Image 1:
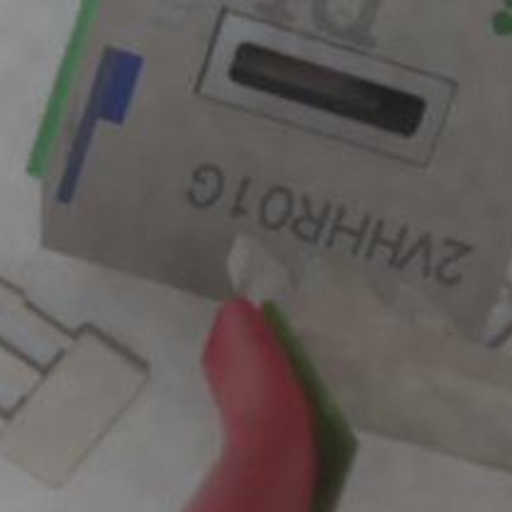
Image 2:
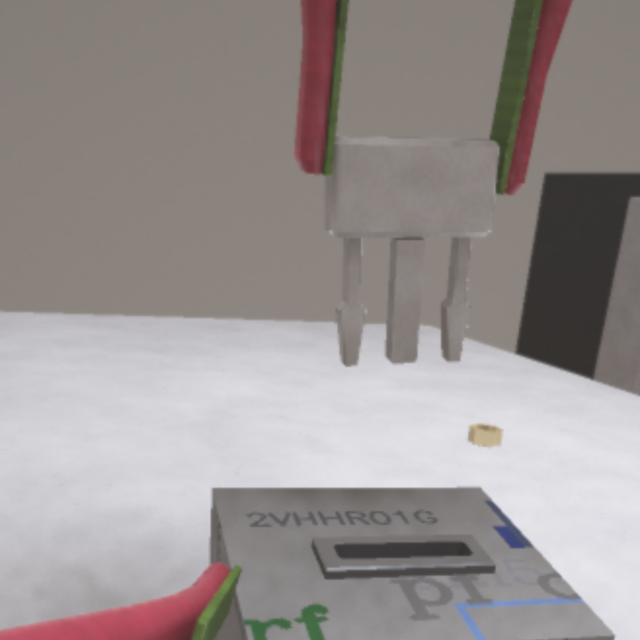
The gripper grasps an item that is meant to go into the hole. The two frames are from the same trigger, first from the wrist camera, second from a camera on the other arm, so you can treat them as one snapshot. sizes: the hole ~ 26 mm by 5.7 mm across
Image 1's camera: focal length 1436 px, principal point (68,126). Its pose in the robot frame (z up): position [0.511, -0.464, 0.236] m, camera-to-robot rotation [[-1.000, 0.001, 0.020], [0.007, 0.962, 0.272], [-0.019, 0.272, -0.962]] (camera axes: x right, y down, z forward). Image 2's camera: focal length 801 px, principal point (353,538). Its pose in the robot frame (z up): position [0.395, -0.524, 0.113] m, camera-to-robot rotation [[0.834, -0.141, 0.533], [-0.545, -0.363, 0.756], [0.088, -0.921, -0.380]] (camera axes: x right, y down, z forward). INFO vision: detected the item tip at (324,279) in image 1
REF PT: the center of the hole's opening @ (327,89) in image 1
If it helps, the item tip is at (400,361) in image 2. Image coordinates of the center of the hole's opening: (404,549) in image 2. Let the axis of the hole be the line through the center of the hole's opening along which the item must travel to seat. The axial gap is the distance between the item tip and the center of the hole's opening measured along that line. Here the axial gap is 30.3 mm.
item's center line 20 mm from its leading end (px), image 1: (378,344)
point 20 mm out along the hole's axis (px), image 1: (359,117)
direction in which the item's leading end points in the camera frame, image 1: [-0.09, -0.21, 0.97]
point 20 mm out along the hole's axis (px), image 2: (420,448)
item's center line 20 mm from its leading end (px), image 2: (407,246)
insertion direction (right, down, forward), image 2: [-0.11, 0.88, 0.46]
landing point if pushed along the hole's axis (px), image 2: (379,508)
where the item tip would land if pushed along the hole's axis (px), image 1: (281,212)
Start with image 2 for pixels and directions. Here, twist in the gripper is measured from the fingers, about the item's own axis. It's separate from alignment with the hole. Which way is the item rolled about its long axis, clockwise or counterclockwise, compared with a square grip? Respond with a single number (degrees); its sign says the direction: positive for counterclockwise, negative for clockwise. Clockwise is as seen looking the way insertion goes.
-1
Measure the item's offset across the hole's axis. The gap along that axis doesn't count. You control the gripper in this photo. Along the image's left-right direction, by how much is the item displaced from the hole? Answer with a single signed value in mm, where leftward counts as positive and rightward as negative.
+6 mm
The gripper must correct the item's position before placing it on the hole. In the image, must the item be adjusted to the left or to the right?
To the right
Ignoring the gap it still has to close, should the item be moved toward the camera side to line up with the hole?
Yes
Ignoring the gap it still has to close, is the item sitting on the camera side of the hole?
No
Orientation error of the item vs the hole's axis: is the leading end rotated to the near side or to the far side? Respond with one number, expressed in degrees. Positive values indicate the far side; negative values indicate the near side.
+1
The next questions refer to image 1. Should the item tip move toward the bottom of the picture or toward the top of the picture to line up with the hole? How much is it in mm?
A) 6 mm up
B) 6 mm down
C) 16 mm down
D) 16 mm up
D
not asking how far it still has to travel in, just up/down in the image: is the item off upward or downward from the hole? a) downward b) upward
a
